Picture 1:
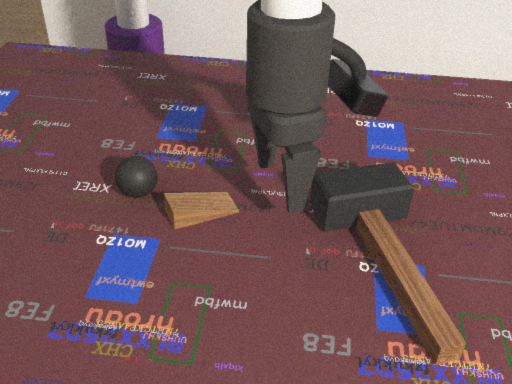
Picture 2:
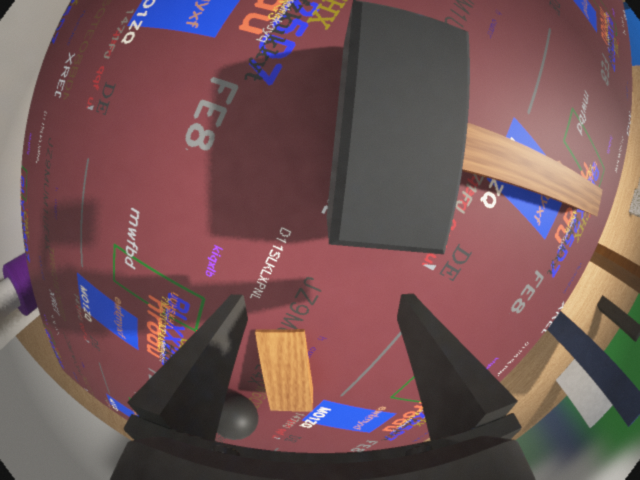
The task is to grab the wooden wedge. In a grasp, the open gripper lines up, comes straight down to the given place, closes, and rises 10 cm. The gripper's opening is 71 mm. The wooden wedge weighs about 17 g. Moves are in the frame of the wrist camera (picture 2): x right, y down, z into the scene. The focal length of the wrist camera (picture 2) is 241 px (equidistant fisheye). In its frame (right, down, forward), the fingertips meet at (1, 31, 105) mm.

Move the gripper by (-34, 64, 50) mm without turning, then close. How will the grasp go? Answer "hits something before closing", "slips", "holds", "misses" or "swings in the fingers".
holds
